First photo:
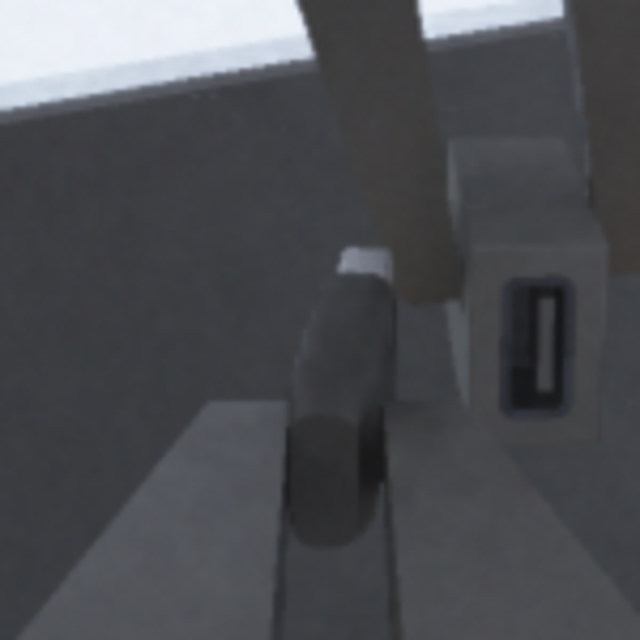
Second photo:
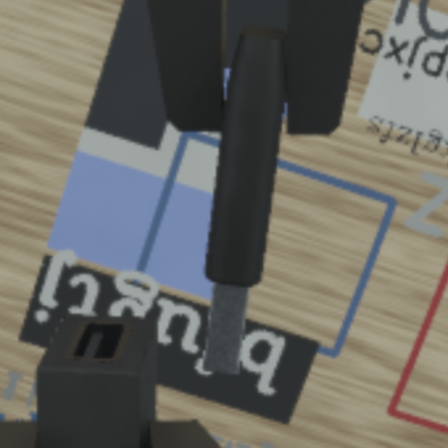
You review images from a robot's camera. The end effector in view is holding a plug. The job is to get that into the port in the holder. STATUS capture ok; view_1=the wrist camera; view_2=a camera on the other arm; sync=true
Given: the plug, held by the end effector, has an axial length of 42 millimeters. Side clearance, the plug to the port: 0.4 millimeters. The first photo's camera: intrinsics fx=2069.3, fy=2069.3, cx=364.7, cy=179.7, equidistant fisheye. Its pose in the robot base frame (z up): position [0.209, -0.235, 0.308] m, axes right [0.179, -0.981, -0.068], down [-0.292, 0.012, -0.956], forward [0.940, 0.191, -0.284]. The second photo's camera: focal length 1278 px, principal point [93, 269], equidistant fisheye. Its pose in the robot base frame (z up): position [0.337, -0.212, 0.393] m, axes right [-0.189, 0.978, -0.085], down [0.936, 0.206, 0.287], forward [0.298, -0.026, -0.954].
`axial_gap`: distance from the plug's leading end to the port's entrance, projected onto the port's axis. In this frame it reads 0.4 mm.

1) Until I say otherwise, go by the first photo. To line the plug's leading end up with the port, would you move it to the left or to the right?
Right
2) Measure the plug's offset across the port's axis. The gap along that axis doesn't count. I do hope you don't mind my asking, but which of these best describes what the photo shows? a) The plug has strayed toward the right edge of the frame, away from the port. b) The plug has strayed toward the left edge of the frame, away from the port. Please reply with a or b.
b
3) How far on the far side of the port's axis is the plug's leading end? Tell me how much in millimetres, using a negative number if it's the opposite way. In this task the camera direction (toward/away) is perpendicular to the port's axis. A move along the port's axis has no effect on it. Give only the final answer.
-7
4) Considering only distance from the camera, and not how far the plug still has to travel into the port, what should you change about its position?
Move it farther from the camera
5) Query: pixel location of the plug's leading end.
[368, 307]
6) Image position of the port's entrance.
[537, 348]
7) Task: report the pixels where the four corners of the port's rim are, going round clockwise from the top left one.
[512, 286], [566, 286], [562, 409], [509, 409]
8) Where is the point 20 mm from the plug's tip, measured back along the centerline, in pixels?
[349, 381]
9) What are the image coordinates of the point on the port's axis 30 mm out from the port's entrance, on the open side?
[570, 471]
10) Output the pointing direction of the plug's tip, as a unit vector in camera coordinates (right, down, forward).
[0.08, -0.27, 0.96]
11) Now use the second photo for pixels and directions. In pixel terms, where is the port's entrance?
[99, 340]
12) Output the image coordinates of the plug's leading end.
[222, 356]
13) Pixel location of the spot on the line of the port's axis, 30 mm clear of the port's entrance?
[98, 117]
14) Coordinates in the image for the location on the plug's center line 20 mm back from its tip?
[242, 206]
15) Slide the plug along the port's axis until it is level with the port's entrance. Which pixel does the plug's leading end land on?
[222, 358]
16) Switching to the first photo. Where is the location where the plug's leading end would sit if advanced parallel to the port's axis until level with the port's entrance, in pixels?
[368, 306]
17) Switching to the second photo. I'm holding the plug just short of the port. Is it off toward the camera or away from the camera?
It's off toward the camera.
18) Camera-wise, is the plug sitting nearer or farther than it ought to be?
nearer
